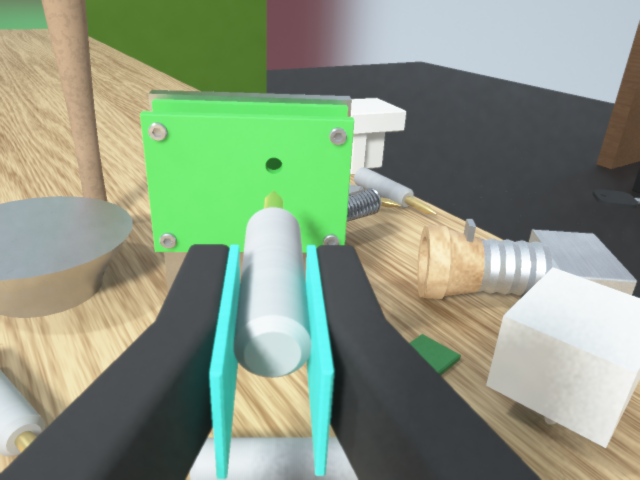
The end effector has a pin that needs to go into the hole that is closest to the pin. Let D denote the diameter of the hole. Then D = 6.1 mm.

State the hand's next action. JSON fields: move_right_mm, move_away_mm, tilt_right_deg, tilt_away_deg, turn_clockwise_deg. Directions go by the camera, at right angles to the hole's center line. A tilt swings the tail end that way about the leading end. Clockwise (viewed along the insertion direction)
{"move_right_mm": 0.0, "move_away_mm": 0.0, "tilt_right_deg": 0, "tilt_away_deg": 0, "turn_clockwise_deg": 0}
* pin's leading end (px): (273, 191)
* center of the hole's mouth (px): (273, 165)
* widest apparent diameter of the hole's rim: 17 px
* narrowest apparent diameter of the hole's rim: 16 px
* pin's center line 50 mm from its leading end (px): (273, 273)
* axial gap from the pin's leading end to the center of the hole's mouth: 24.5 mm
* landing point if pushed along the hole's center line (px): (273, 165)
